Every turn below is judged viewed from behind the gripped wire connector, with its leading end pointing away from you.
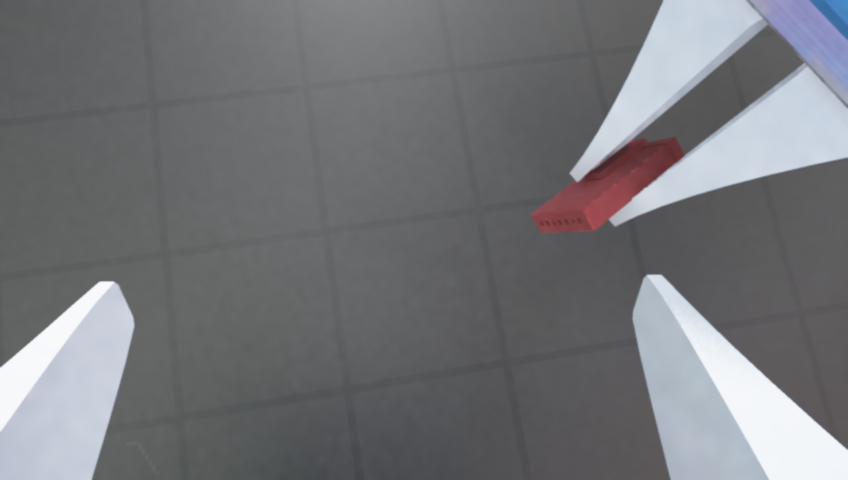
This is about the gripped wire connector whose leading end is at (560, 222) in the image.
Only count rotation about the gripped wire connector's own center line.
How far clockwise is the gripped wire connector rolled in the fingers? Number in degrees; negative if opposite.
-20

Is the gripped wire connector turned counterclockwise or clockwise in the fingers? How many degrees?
counterclockwise, 20°
